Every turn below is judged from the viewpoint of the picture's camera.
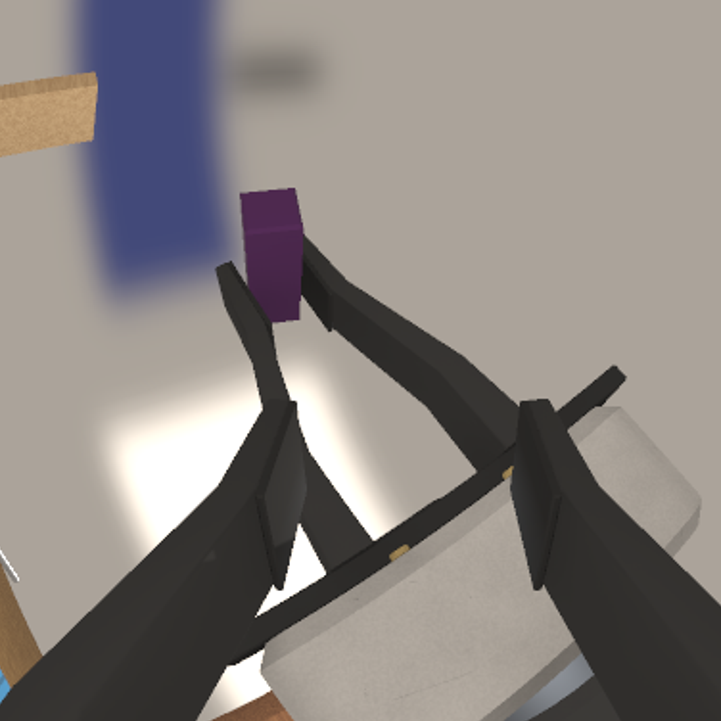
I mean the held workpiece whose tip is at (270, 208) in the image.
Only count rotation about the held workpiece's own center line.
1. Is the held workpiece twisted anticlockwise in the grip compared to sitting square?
no
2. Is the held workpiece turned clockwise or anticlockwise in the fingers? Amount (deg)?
21° clockwise
